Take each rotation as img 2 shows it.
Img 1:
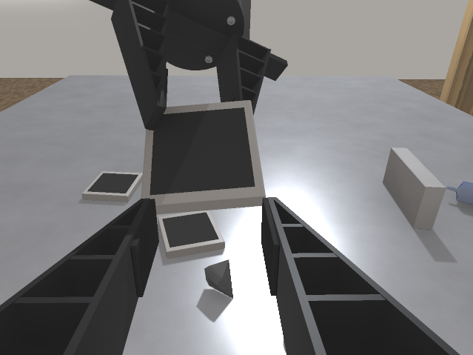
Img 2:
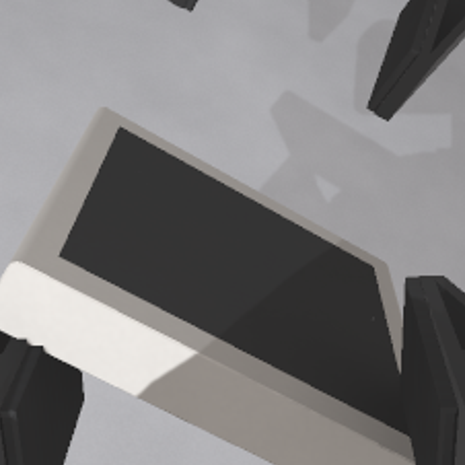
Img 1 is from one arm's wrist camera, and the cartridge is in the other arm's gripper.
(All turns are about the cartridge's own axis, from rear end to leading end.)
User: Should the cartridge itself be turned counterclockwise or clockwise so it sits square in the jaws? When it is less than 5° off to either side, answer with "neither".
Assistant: counterclockwise
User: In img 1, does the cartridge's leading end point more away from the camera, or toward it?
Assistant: toward
